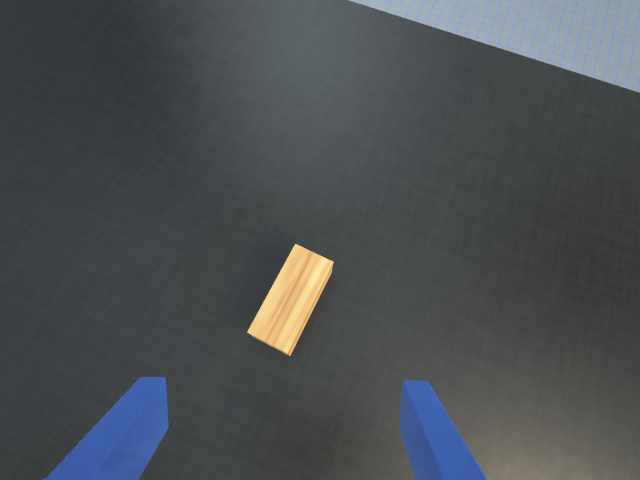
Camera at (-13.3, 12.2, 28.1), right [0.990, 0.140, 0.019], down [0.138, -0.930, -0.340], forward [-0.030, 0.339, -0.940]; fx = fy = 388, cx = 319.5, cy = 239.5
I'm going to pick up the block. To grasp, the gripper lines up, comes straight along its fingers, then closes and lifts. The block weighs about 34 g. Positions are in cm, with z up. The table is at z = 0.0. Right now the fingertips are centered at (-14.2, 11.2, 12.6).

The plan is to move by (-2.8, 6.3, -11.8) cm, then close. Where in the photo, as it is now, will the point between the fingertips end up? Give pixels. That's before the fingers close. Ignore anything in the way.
(271, 293)

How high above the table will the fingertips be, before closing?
0.8 cm

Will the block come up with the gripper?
Yes.

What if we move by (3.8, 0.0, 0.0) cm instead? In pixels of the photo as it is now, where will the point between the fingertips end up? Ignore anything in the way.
(387, 420)

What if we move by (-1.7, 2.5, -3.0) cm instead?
(261, 337)

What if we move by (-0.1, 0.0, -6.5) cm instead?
(290, 397)

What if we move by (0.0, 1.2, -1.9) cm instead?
(291, 371)

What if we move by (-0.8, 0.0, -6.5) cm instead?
(278, 395)

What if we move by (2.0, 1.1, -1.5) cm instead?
(339, 380)

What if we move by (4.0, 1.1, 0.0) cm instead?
(395, 390)

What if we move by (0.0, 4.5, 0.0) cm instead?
(303, 287)
